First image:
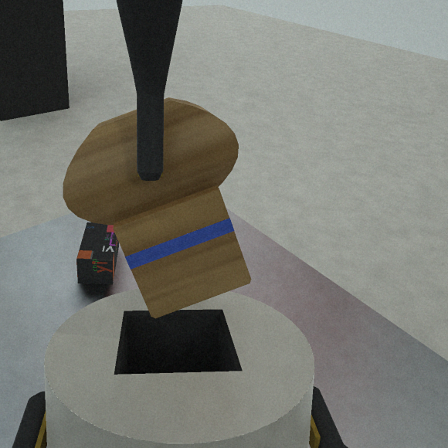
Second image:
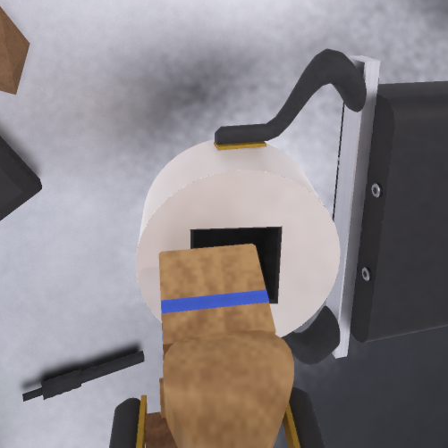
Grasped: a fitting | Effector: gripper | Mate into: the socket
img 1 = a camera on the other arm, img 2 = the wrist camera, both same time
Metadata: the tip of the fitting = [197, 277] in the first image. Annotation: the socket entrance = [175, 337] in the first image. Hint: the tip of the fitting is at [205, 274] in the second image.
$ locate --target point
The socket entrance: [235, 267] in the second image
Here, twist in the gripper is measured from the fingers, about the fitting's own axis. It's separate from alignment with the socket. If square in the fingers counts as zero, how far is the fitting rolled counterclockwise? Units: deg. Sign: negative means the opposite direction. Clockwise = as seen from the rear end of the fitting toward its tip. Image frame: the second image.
-1

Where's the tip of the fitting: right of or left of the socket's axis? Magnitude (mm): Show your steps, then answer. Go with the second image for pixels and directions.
Tip at [205, 274], socket at [235, 267]
Gap along the axis ≈ 11.8 mm
Pushed straight in, it lands at [203, 252]
Its miss has a component of 29.4 px left
Scale that way ≈ 3.18 px/mm
Offset = 29.4 / 3.18 = 9.2 mm
Answer: Left, 9.2 mm

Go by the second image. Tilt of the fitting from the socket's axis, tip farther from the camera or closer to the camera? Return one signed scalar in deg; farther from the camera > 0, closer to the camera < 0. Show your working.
Tip at [205, 274]
30 mm back along its center line: [220, 381]
If it were straight, that would be at [212, 351]
The difference has a component of 37.5 px farther from the camera
At about 3.39 px/mm, that's 37.5 / 3.39 = 11.1 mm
Its rear end leans asin(11.1 / 30) = 22° that way, so its tip points closer to the camera
Answer: -22

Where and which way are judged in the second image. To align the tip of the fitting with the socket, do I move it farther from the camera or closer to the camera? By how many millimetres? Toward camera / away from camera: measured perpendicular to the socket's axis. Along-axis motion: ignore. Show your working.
The second image: tip at [205, 274], socket at [235, 267]
The first image: tip at [197, 277], socket at [175, 337]
Let g be the gap along the axis, d the offset away from the second image's camera, and s the offset to the right in the second image
s ≈ -9.2 mm
In the second image it looks 0.2 mm out along the axis: 0.57 g + 0.82 d + 0.04 s = 0.2
In the first image it looks 15.5 mm out along the axis: 0.86 g - 0.09 d - 0.5 s = 15.5
Solving: g = 11.9 mm, d = -7.6 mm
Answer: Farther, 7.6 mm

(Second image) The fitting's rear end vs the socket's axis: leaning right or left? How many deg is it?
Right, 1 degree

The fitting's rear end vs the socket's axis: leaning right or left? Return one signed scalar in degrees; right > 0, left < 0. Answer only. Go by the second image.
1
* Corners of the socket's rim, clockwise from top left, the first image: [127, 312], [219, 310], [237, 368], [118, 371]
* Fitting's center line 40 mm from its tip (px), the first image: [144, 143]
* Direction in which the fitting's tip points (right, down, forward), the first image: [0.34, 0.91, 0.24]
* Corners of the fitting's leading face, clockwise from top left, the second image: [161, 251], [252, 243], [244, 294], [163, 302]
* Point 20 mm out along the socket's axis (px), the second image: [243, 309]
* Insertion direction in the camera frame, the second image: [-0.10, -0.30, 0.95]
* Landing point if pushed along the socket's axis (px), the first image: [196, 316]
